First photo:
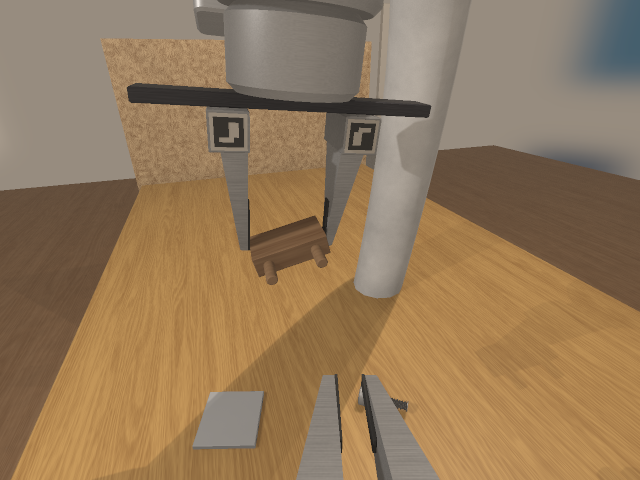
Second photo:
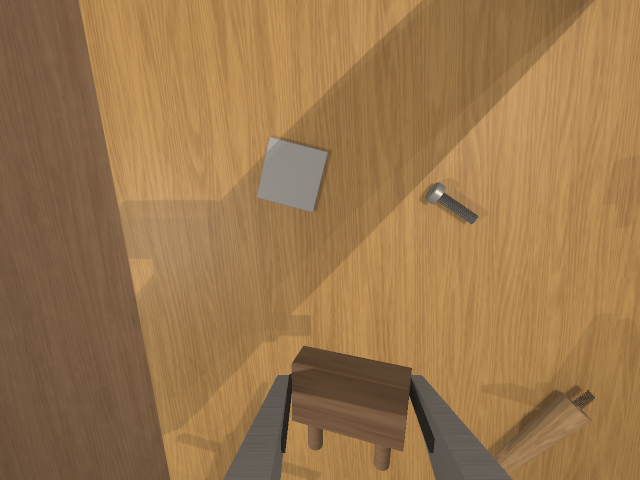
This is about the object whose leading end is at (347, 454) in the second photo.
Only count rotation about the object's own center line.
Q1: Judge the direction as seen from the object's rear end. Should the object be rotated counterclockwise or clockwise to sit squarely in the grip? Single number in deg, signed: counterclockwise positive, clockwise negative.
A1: 18
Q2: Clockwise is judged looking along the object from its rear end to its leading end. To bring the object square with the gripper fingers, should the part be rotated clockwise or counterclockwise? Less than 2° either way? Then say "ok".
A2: Counterclockwise
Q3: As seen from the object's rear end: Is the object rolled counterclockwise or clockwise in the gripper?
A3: Clockwise
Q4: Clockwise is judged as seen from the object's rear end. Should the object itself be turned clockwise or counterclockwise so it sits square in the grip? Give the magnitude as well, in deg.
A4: 18° counterclockwise
